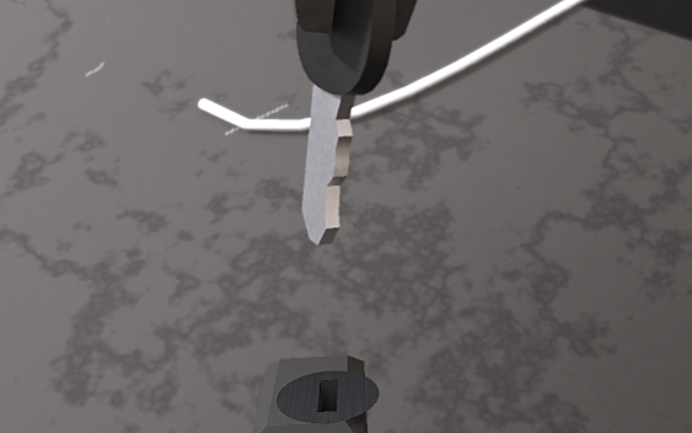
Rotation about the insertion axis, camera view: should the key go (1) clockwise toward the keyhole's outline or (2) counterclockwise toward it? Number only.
1

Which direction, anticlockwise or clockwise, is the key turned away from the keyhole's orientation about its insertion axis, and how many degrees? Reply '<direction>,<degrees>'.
anticlockwise,30

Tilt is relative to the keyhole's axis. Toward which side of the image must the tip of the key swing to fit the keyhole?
Right

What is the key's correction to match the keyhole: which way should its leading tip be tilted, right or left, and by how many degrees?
Right, 9 degrees

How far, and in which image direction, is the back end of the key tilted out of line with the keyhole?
9° to the right

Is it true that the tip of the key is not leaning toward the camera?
Yes

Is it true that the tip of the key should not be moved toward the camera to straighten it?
No

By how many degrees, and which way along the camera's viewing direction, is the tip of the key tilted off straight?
3° away from the camera

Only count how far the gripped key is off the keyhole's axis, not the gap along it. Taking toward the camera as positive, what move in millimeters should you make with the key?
1 mm
